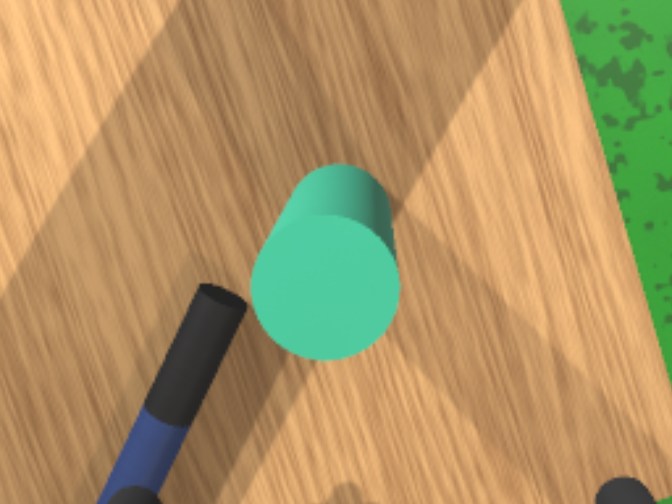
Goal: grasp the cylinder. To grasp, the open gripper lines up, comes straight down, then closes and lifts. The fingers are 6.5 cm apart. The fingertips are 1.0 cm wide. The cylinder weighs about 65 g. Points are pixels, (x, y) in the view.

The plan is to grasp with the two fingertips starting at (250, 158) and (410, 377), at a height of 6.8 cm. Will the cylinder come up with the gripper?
Yes
